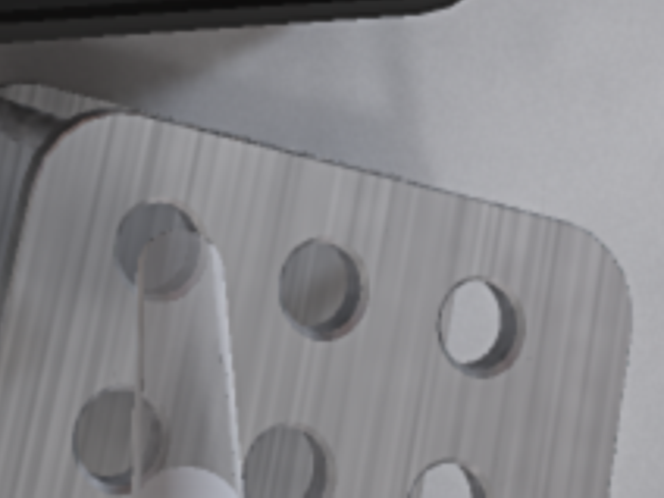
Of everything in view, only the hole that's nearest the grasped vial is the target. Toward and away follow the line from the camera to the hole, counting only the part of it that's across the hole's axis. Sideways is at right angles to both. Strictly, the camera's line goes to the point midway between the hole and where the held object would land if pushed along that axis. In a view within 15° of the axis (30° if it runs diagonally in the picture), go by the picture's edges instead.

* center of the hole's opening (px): (161, 249)
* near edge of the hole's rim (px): (123, 230)
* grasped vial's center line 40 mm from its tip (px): (186, 451)
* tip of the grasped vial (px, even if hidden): (180, 268)
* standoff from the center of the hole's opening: 12.2 mm

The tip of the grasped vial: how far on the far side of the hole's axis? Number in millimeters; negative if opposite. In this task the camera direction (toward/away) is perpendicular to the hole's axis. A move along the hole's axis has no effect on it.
-1.6
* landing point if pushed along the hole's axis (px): (146, 251)

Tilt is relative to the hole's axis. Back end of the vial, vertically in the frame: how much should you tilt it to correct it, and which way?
21.0°, up

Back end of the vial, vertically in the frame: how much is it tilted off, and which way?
21.0°, down
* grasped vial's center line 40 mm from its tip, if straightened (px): (322, 339)

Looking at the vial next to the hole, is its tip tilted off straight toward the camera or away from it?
Its tip is tilted off away from the camera.

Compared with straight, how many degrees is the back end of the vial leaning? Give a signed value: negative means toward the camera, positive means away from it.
-10.9°
